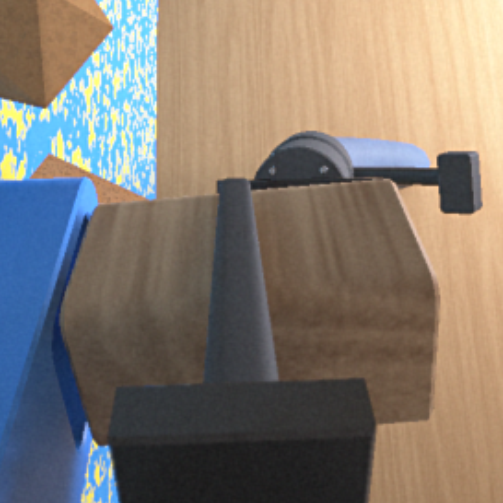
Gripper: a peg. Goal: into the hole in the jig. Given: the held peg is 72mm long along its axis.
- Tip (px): (95, 318)
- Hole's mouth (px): (84, 327)
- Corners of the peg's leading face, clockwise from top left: (94, 202), (121, 318), (95, 449), (56, 318)
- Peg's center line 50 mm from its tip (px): (312, 300)
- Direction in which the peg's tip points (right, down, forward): [-1.00, 0.09, 0.02]
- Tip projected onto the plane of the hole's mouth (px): (79, 319)
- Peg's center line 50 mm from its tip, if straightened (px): (312, 310)
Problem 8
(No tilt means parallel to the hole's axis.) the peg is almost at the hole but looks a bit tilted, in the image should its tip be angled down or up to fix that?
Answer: its tip should be angled up.
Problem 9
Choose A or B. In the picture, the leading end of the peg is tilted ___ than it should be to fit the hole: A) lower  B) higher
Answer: A
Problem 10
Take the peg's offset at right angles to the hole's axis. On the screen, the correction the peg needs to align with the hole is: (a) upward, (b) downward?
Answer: (b) downward
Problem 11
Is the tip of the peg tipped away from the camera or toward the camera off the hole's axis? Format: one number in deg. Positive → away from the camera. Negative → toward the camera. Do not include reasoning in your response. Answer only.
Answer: 3
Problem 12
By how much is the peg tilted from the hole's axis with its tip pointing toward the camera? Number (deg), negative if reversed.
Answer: -3
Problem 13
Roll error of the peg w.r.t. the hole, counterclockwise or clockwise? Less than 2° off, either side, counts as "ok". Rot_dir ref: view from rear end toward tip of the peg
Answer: Clockwise
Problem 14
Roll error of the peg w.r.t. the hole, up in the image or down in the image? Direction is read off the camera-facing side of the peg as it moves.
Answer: Up
